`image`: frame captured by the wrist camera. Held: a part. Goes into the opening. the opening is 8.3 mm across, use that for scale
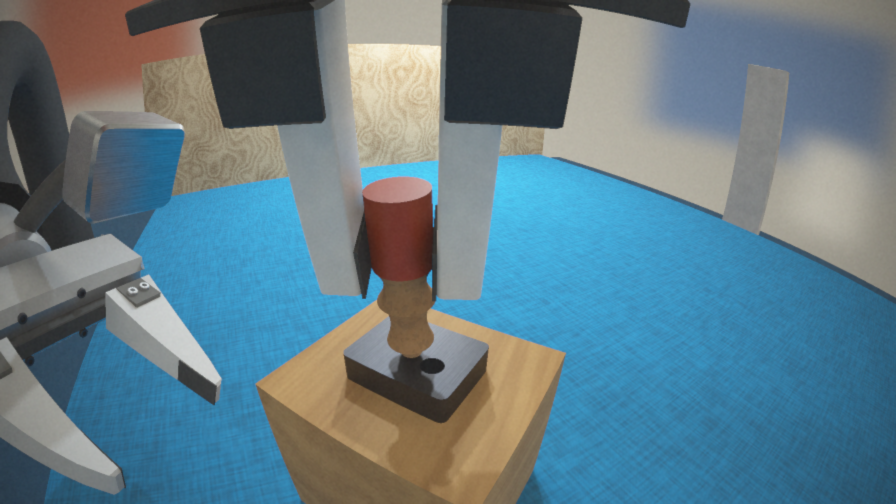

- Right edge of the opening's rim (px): (444, 365)
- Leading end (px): (411, 350)

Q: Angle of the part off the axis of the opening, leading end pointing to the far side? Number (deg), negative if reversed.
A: 6

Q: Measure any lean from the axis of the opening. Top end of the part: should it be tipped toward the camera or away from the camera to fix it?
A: away
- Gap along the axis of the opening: 1.2 mm

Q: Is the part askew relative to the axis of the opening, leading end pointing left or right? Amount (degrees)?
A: Right, 3°

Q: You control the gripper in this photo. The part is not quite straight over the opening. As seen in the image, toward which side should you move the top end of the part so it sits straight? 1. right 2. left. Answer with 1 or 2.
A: 1
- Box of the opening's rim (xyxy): [419, 357, 444, 374]
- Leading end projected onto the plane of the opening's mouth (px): (411, 352)
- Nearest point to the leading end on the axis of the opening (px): (432, 363)

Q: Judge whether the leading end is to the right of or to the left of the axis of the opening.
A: Left
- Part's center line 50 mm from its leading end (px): (399, 214)

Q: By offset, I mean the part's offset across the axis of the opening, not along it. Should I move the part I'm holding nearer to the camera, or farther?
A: I should move it nearer.

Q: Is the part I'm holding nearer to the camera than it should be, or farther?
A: It's farther than it should be.
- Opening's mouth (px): (432, 365)
